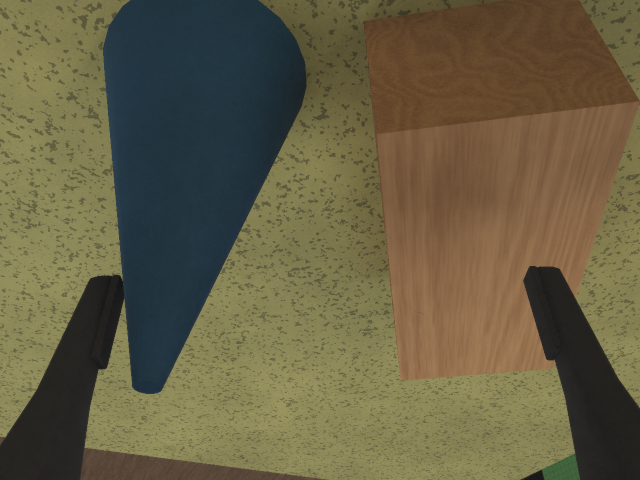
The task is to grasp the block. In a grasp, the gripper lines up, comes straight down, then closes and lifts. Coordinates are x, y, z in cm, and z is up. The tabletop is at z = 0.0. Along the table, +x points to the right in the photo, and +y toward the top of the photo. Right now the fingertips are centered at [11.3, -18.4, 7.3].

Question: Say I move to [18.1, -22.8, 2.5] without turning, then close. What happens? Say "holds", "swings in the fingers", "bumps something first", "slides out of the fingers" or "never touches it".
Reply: holds

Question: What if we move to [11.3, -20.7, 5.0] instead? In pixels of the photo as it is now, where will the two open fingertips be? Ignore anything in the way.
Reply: [159, 266] and [485, 259]
